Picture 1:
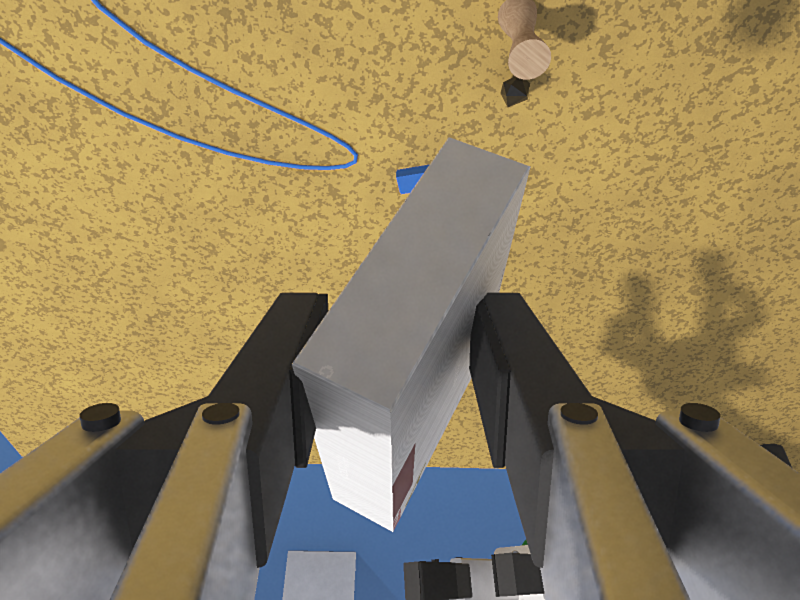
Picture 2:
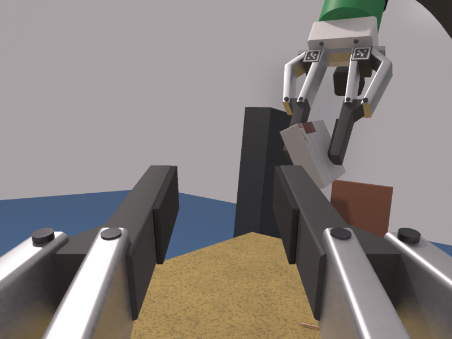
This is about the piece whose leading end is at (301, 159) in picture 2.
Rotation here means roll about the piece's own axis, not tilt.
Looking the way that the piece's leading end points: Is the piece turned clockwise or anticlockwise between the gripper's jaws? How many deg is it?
28° clockwise
